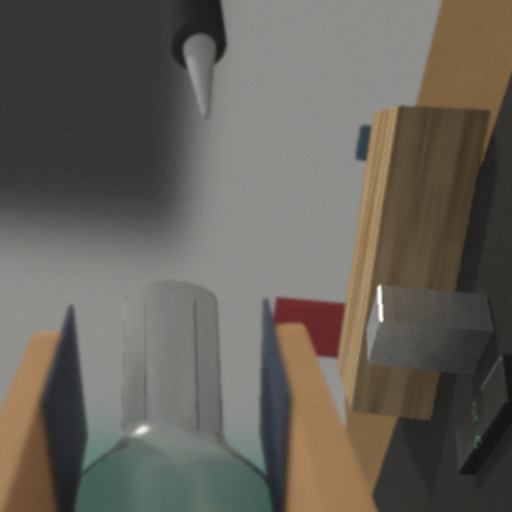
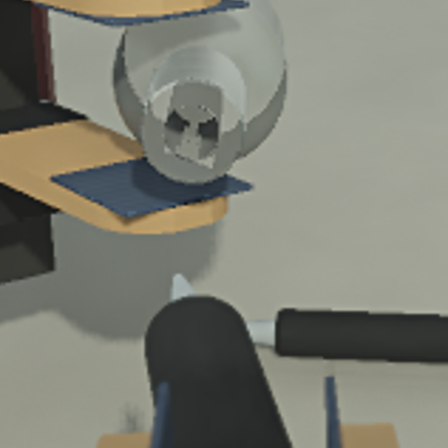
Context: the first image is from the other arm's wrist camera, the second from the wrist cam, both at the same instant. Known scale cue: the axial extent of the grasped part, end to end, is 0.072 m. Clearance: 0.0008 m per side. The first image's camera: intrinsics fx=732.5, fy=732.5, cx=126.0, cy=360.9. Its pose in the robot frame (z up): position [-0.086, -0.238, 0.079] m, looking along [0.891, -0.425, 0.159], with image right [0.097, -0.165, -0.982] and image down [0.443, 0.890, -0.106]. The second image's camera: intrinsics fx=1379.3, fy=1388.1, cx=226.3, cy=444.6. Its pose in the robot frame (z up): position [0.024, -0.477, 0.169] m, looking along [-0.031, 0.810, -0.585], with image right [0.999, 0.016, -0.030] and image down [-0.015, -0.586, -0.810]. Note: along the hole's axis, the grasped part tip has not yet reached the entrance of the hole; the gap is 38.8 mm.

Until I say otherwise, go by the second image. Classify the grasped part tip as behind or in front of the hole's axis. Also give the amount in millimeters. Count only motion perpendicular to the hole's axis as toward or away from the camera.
6.7 mm behind
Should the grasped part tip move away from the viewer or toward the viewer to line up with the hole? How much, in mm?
6.7 mm toward
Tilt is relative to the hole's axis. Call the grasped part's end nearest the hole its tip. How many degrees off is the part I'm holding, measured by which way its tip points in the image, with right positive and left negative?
-7.5°
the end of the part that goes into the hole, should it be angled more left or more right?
right
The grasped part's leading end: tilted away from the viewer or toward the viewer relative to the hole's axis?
Away
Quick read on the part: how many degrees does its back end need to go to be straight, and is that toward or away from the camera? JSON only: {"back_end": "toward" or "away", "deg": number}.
{"back_end": "away", "deg": 3.6}
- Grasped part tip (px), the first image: (206, 116)
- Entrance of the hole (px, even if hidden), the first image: (170, 304)
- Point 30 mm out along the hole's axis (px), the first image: (169, 156)
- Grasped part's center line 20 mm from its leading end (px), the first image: (199, 51)
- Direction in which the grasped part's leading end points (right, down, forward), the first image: [0.00, 0.82, -0.57]
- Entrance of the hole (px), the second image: (191, 133)
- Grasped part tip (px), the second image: (178, 278)
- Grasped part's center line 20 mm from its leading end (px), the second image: (195, 339)
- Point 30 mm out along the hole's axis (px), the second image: (180, 198)
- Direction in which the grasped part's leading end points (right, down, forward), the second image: [-0.12, -0.42, 0.90]
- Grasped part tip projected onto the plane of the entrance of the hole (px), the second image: (192, 181)
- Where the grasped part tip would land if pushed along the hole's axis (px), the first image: (213, 302)
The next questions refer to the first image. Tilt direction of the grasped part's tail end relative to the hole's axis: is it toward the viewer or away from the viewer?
Away
